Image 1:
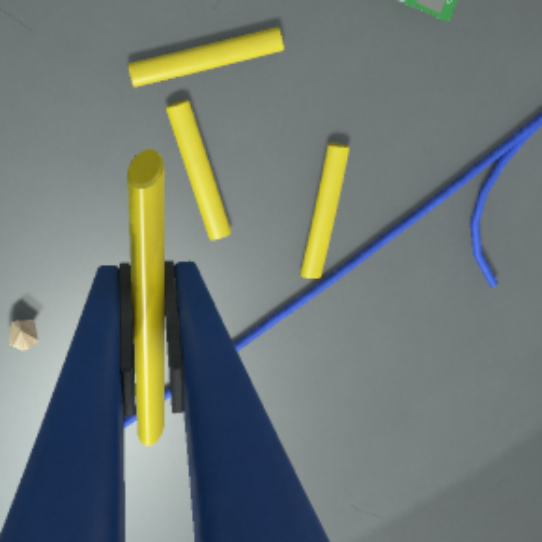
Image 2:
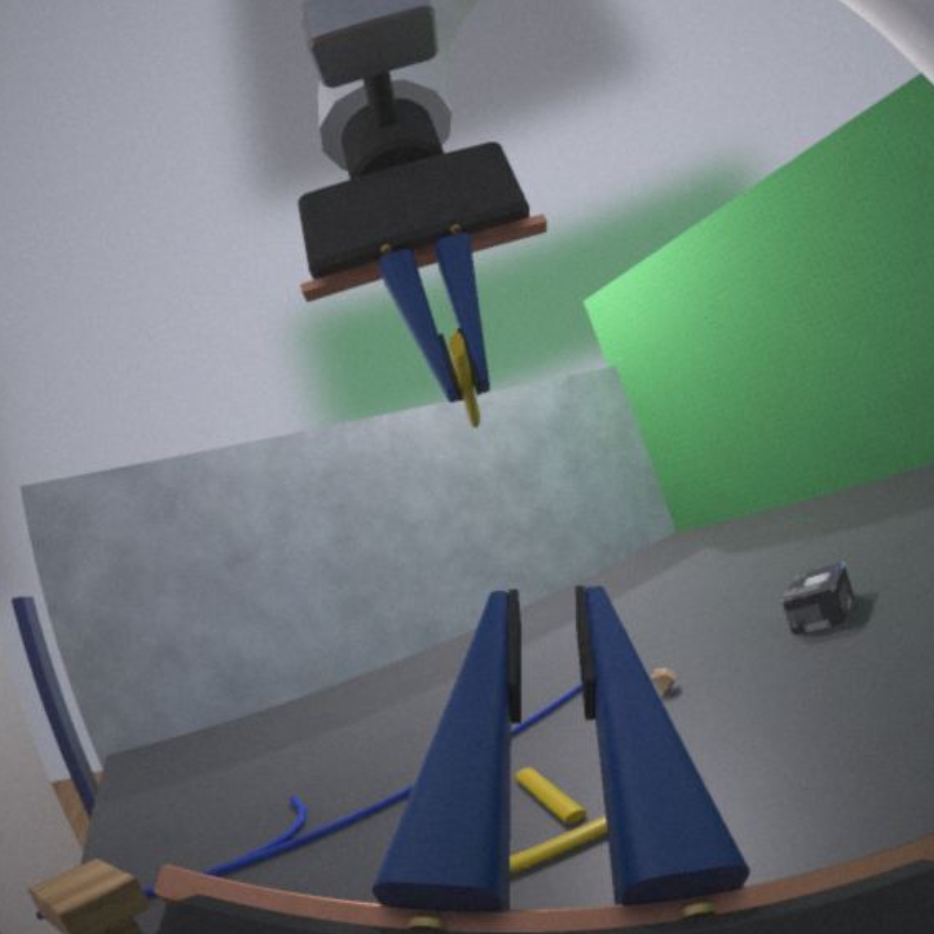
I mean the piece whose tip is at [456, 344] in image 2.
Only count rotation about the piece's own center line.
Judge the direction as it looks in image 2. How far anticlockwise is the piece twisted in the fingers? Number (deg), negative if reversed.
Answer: -11
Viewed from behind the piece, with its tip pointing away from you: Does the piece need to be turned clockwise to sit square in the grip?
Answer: Yes
